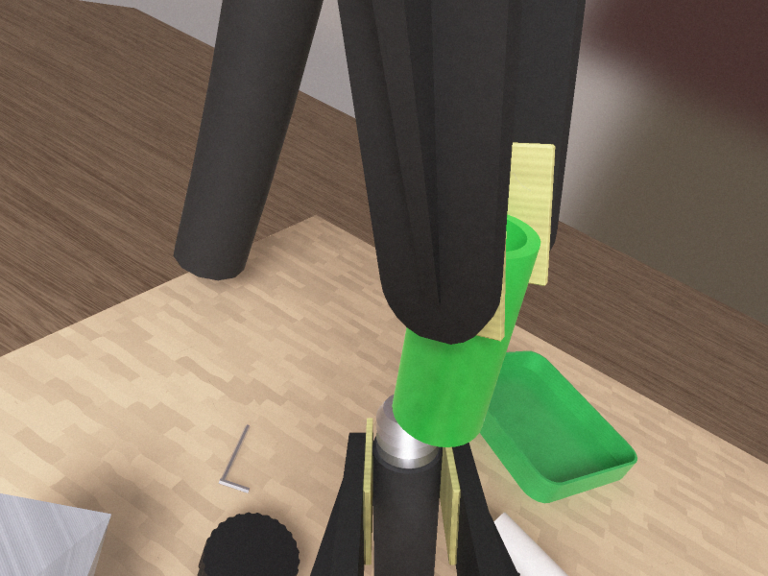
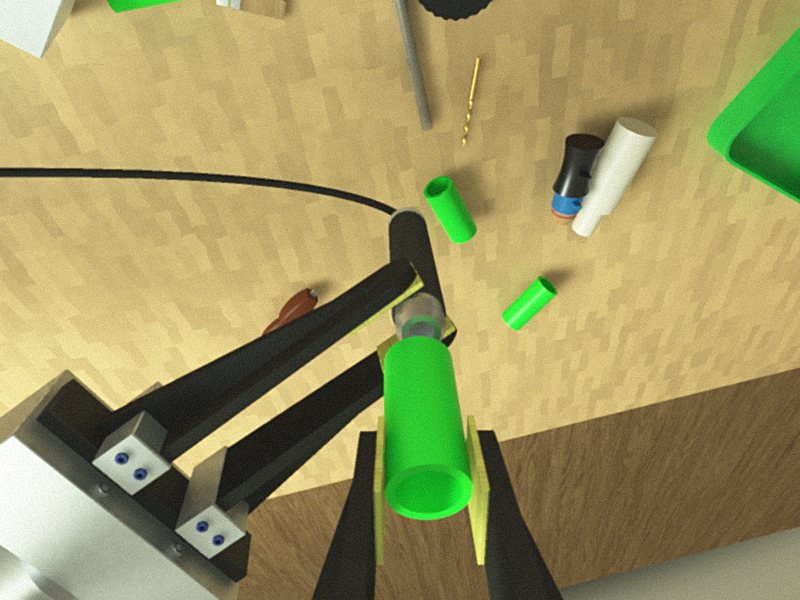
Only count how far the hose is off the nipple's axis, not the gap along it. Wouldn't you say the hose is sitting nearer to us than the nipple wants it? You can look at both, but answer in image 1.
Yes

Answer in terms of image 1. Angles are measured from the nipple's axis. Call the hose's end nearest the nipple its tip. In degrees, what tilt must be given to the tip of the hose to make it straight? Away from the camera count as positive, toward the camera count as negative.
-4.2°

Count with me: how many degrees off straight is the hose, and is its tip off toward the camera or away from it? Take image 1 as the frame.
4.2 degrees, away from the camera.

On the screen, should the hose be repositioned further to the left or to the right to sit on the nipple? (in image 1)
It should be repositioned further to the left.

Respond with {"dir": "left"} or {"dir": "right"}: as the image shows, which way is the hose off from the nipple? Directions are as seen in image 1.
{"dir": "right"}

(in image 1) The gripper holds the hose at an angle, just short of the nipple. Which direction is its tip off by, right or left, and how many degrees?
Left, 7.6 degrees

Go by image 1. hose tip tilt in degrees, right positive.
-7.6
